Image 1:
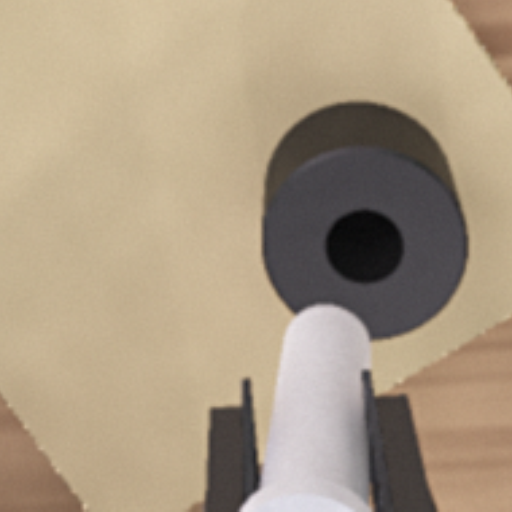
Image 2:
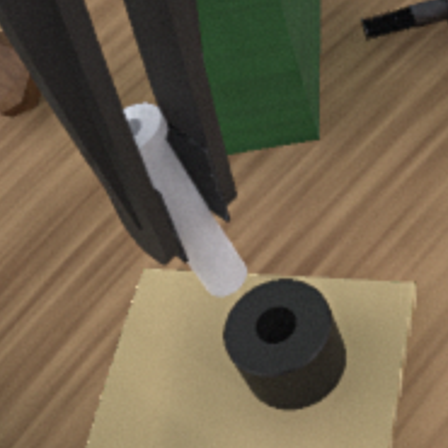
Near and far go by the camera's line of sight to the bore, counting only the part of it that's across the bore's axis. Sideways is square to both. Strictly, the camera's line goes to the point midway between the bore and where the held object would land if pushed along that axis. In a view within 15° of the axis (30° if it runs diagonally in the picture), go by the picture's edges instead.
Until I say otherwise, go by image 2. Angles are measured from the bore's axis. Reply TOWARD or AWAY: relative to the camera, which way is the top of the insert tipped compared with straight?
AWAY
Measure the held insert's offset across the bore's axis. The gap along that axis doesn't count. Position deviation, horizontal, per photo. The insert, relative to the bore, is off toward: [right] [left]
Left
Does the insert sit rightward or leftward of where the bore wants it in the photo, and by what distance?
Leftward, 4 mm
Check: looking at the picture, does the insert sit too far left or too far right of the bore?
Too far left
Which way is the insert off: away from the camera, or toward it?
toward
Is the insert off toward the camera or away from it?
toward
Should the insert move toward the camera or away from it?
away
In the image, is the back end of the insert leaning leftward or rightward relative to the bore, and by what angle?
Leftward, 5°
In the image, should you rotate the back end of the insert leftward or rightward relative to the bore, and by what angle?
Rightward, 5°
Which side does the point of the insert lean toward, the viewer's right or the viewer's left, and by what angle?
The viewer's right, 5°
